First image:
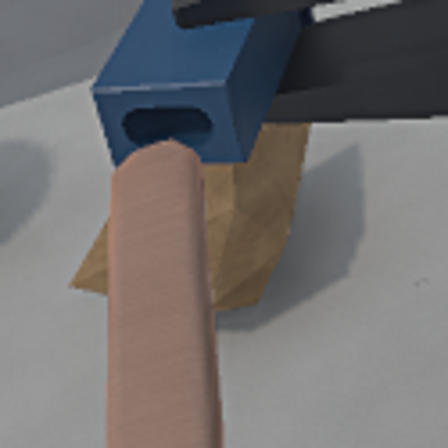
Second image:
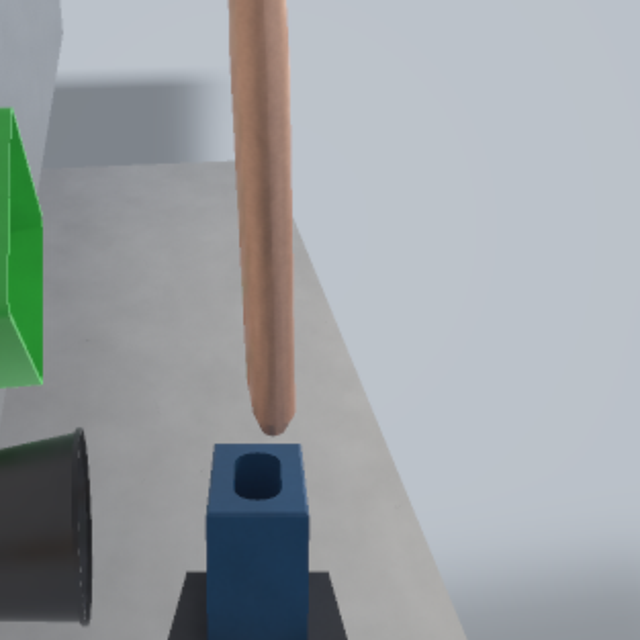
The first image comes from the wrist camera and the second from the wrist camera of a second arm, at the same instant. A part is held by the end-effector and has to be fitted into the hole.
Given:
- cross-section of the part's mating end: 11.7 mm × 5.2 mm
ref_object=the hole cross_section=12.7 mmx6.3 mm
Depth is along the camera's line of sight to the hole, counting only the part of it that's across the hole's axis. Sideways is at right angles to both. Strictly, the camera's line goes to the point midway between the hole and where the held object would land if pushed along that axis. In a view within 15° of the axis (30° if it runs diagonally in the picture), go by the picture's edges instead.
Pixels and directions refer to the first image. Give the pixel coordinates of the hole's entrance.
[167, 127]
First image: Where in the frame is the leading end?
[155, 155]
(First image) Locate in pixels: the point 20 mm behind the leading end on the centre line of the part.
[158, 256]
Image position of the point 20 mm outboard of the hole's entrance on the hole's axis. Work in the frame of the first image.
[120, 221]
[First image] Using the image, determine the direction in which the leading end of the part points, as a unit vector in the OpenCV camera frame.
[-0.03, -0.45, 0.89]
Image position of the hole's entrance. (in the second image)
[257, 475]
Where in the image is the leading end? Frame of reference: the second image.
[271, 416]
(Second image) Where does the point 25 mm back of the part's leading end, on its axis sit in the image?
[265, 250]
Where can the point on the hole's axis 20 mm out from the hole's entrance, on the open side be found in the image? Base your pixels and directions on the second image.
[257, 331]
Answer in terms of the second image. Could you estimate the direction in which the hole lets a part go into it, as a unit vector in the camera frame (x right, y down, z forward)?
[0.00, 0.98, 0.20]
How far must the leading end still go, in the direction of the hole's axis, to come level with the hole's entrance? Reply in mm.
9.0 mm
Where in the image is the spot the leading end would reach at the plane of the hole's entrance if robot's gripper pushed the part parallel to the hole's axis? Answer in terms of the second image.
[271, 480]
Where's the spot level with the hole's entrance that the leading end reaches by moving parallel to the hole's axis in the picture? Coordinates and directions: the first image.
[175, 115]
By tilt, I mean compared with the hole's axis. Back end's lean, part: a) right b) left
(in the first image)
a
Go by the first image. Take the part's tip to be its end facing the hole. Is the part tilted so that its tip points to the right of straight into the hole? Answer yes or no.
no
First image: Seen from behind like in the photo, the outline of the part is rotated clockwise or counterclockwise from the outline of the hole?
counterclockwise
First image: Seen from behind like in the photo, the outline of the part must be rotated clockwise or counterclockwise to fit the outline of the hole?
clockwise
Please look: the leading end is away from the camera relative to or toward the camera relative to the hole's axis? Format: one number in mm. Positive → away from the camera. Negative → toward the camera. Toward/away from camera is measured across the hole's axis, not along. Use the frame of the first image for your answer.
-2.3
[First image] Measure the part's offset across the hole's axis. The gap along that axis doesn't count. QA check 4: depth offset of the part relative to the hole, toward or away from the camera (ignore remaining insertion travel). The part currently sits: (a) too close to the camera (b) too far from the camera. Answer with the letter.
a
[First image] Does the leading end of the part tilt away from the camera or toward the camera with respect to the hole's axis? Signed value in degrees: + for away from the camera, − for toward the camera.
+9
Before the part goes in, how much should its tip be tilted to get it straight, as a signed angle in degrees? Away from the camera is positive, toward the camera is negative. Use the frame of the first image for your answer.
-9°
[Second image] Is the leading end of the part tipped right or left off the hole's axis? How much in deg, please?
Right, 2 degrees
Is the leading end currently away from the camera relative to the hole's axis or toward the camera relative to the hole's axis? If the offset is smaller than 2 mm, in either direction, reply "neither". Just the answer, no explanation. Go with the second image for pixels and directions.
neither
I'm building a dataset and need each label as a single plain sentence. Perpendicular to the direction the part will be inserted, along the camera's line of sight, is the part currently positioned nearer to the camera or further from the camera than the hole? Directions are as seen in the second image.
It is positioned nearer to the camera.
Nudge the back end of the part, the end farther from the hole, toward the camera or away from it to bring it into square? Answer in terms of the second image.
Away from it
